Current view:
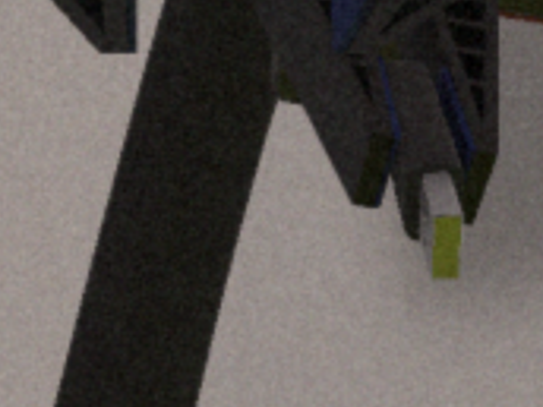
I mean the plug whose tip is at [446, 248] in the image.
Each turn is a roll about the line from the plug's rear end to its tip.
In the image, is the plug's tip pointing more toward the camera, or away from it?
toward
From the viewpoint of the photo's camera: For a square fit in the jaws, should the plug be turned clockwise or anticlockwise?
clockwise
